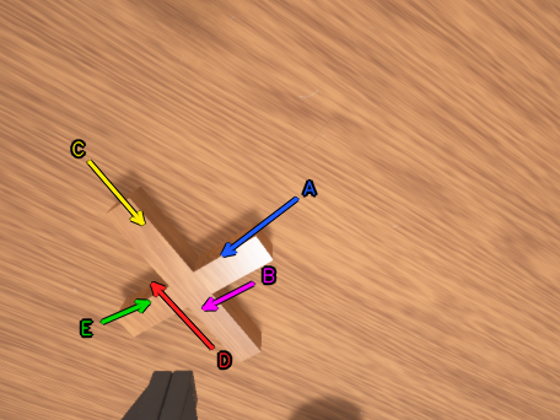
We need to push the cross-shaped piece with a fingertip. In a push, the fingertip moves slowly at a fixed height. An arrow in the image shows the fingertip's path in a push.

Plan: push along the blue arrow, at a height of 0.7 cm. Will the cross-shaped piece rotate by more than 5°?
No
